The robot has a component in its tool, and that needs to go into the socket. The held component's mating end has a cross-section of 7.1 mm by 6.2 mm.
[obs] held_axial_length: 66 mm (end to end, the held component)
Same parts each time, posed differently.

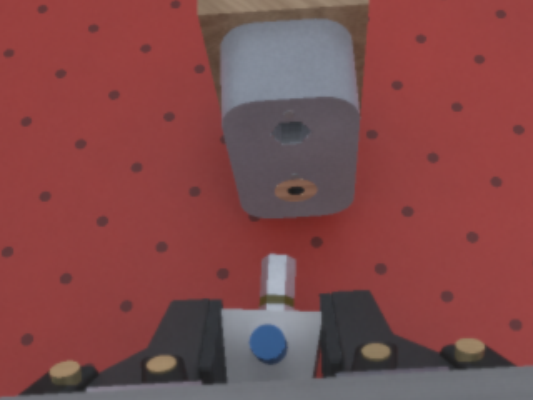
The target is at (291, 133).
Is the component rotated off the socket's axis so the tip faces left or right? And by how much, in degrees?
right, 5.6 degrees

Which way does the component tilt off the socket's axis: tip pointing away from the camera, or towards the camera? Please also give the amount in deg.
towards, 7.9 degrees

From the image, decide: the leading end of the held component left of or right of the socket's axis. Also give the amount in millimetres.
left, 4 mm

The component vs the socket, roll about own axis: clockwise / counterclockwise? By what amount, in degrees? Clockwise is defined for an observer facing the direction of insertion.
counterclockwise, 0.8 degrees

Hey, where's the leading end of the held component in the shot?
(279, 258)

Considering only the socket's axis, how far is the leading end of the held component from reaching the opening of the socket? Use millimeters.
23 mm

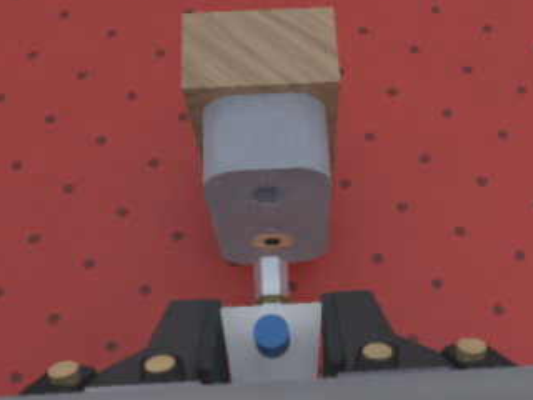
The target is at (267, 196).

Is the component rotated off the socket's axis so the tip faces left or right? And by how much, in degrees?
0.0 degrees

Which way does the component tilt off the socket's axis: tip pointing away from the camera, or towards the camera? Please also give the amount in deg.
0.0 degrees

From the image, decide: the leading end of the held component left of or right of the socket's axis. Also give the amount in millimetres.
0 mm

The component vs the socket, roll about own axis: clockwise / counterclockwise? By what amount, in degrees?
0.0 degrees

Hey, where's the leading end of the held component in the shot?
(270, 262)

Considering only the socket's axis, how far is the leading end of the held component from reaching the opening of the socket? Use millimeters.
16 mm

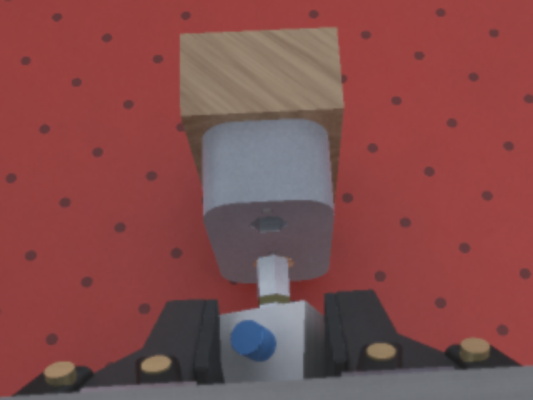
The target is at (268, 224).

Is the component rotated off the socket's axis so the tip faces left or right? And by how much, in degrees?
0.0 degrees

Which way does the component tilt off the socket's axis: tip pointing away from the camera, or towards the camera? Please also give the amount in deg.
0.0 degrees

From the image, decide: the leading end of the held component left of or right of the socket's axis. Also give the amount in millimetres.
0 mm

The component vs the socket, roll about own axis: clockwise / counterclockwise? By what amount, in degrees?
counterclockwise, 20.0 degrees

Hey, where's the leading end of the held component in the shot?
(271, 261)

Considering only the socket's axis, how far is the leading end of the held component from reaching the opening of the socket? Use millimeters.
9 mm

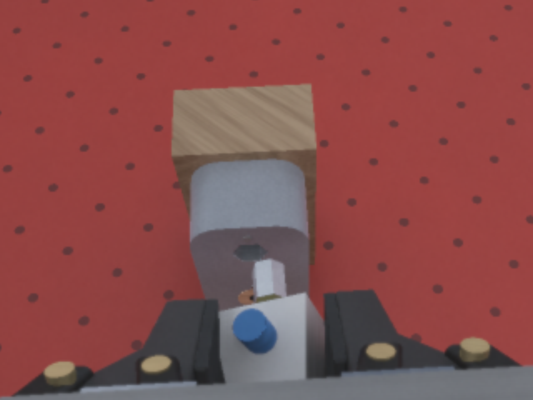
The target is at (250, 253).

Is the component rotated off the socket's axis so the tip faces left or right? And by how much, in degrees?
left, 1.9 degrees

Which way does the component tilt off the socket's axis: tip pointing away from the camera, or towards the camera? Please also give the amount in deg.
away, 0.3 degrees

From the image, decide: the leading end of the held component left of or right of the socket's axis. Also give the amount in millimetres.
right, 4 mm

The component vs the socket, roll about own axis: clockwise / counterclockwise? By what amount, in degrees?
counterclockwise, 15.9 degrees

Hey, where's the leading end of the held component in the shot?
(267, 266)

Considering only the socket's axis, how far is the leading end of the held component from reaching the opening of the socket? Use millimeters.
10 mm

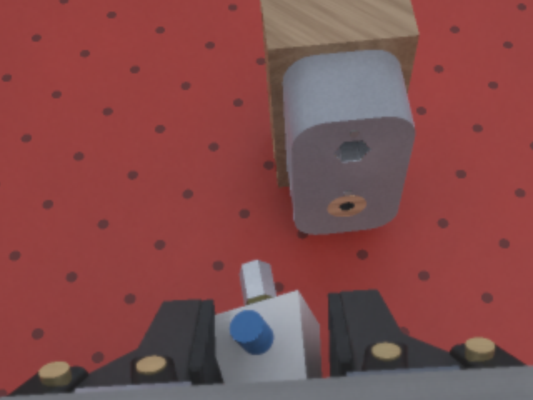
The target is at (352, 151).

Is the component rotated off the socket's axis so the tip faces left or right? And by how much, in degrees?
left, 4.1 degrees

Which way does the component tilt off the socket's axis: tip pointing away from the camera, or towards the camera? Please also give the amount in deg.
away, 3.2 degrees

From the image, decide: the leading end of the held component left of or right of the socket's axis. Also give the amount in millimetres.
left, 25 mm

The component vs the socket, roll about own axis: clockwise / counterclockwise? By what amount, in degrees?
counterclockwise, 14.0 degrees

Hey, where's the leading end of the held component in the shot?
(254, 268)

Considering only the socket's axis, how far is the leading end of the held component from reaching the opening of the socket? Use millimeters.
25 mm

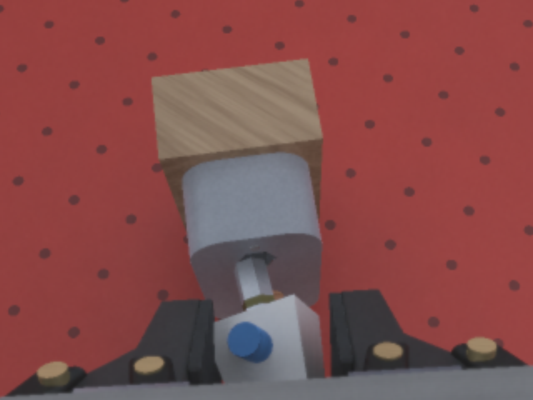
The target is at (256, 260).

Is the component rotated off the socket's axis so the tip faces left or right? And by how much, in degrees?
left, 5.7 degrees

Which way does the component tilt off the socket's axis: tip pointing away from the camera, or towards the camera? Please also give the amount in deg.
towards, 0.5 degrees

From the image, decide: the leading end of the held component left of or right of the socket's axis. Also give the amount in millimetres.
left, 2 mm

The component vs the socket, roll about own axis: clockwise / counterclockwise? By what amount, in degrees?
counterclockwise, 17.6 degrees

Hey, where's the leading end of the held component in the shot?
(248, 264)

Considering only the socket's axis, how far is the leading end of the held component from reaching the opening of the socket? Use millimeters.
1 mm
